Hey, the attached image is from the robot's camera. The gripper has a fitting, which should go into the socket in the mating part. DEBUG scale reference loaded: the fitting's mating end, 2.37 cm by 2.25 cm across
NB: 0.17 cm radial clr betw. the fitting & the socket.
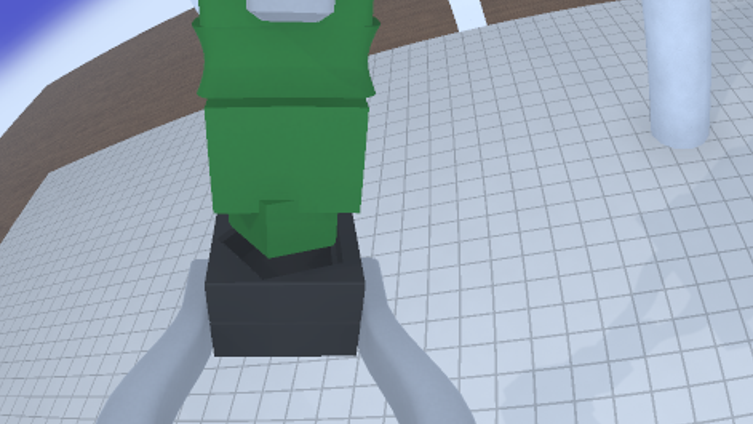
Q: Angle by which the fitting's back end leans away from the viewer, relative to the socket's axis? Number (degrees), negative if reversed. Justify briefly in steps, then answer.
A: If it were straight, the fitting would be seen about 55° from end-on
It's seen about 55° from end-on
Its back end leans 55 - 55 = 0°
Final answer: 0
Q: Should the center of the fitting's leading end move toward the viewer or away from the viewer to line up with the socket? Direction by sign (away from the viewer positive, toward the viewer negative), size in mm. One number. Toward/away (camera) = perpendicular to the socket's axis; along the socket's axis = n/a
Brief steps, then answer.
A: Tip at [286, 226], socket at [284, 238]
Gap along the axis ≈ 7.2 mm
Pushed straight in, it lands at [286, 252]
Its miss has a component of 14.6 px toward the viewer
Scale that way ≈ 2.61 px/mm
Offset = 14.6 / 2.61 = 5.6 mm
Final answer: +5.6
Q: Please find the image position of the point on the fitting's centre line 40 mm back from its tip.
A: [286, 45]
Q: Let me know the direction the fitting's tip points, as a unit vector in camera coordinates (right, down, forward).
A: [0.01, 0.75, 0.66]
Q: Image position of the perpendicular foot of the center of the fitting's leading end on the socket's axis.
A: [284, 212]
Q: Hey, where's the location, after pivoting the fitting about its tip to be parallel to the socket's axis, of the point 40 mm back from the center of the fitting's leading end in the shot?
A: [285, 45]
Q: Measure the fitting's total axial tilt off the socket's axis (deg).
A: 0°
